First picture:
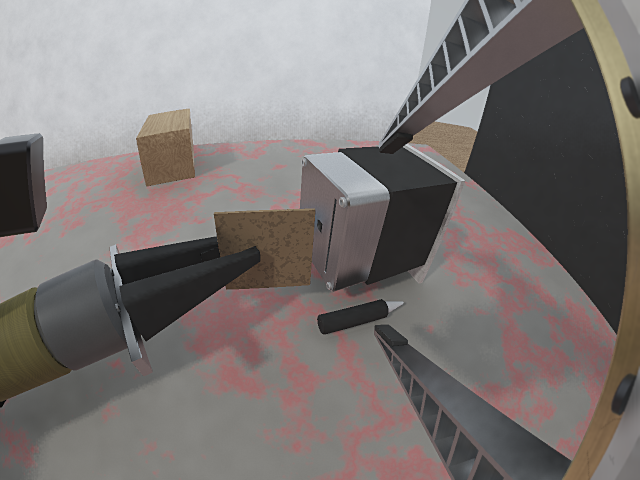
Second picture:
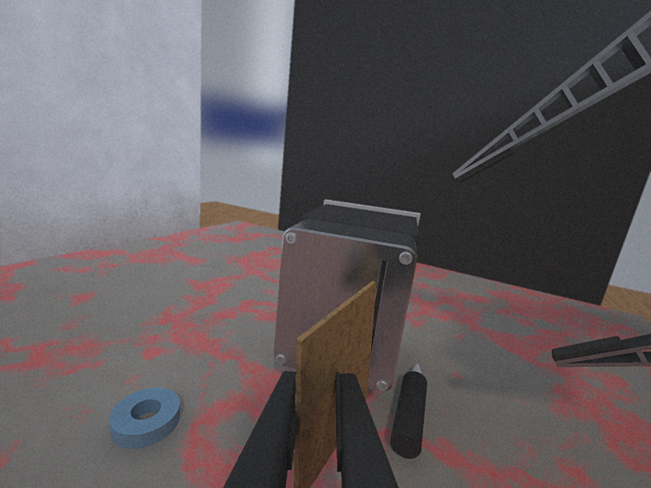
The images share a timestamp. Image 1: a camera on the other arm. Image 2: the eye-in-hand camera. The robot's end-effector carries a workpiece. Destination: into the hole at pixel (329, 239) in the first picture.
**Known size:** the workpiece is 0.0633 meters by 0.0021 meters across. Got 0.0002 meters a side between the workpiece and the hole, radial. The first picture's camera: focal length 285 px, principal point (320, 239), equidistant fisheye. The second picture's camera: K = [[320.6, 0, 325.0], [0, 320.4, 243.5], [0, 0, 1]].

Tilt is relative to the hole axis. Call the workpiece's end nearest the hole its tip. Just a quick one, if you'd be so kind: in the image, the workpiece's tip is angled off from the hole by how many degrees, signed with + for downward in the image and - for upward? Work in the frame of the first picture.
+10.5°
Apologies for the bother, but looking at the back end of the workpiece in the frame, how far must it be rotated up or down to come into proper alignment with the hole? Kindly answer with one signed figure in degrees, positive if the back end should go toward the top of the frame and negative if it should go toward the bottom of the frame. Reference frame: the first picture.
-10.5°
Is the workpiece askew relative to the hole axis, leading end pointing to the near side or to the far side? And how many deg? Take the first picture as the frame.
11.2° to the near side
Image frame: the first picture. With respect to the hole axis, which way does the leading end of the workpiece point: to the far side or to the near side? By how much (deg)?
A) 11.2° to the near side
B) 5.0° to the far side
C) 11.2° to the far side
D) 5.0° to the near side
A
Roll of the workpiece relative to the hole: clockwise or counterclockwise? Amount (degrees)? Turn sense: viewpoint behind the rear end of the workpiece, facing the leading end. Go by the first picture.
4.6° counterclockwise
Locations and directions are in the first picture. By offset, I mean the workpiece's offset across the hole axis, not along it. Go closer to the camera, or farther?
Closer.
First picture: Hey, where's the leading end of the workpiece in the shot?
(312, 250)
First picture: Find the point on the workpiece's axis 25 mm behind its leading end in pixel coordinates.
(275, 252)
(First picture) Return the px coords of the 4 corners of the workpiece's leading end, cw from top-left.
(315, 209), (315, 211), (310, 284), (309, 282)
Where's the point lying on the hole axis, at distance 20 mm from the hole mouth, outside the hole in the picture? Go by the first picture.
(302, 245)
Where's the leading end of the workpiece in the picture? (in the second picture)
(369, 342)
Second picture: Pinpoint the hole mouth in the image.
(374, 319)
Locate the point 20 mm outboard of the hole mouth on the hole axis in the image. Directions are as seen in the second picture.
(370, 338)
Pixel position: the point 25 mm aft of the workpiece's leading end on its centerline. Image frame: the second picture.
(347, 368)
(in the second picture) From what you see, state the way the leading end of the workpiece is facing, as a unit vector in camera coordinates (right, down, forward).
[0.49, -0.18, 0.85]
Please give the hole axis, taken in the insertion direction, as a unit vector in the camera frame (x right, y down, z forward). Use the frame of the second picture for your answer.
[0.25, -0.23, 0.94]
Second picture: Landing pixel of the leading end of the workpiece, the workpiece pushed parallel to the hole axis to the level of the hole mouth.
(372, 330)
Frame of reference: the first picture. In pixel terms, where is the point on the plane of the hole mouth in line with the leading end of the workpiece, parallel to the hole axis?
(328, 246)
